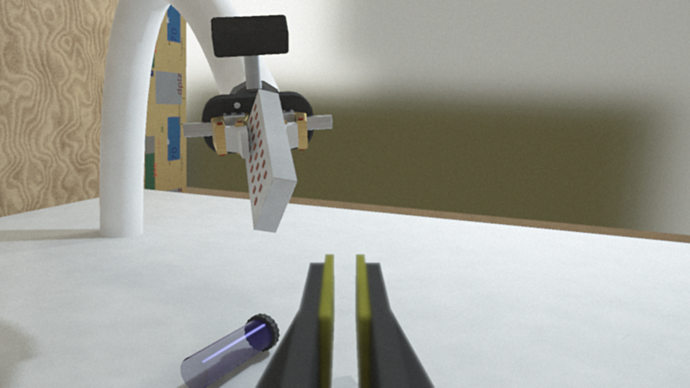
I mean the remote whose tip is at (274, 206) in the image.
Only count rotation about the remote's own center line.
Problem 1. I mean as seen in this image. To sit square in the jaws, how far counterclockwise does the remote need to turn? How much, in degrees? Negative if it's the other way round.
18
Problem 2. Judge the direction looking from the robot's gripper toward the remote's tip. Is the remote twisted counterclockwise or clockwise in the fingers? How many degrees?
Counterclockwise, 18°
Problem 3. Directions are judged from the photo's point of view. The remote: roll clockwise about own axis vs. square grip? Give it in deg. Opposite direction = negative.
18
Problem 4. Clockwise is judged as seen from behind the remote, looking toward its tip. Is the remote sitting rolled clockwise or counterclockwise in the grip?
Counterclockwise
